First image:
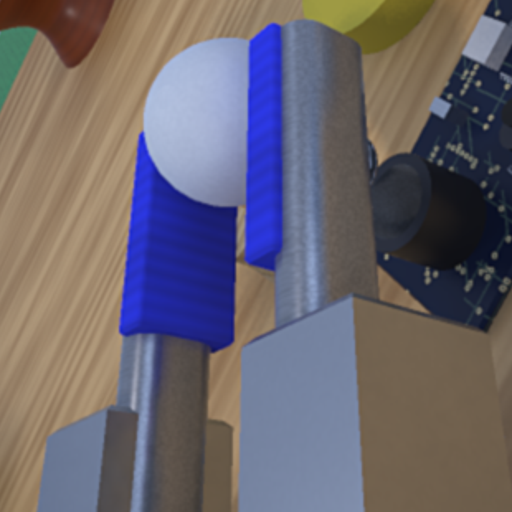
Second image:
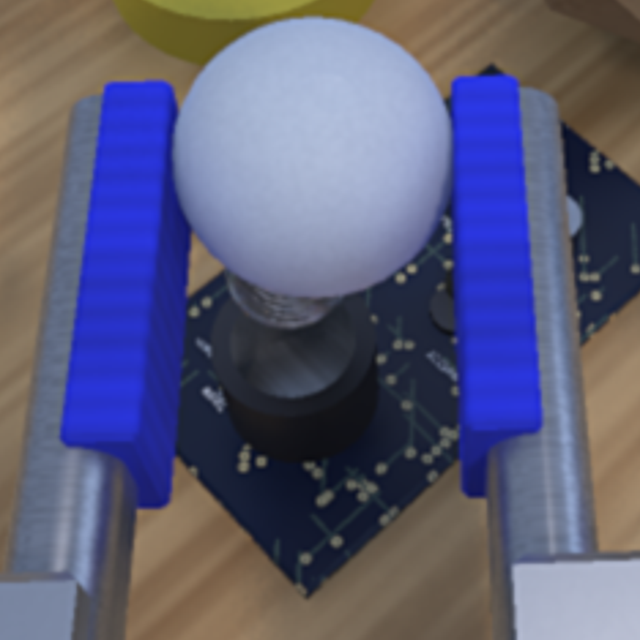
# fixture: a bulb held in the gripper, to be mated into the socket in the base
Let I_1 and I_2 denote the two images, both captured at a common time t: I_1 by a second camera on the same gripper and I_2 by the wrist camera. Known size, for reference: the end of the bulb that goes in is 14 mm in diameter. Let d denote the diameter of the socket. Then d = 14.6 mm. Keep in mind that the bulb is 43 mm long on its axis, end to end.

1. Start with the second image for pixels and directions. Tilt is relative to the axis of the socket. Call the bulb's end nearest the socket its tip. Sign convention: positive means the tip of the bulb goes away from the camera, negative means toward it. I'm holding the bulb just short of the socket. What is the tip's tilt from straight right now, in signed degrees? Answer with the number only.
9.7

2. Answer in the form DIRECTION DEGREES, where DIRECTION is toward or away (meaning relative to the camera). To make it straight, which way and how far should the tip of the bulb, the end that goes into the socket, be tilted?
toward 9.7

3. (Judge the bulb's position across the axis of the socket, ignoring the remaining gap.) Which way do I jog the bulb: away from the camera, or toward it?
toward

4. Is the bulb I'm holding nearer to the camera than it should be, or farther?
It's farther than it should be.

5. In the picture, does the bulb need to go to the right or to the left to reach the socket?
It needs to go to the left.

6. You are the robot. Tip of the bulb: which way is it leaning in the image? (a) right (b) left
b

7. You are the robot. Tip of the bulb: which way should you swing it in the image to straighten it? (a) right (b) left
a
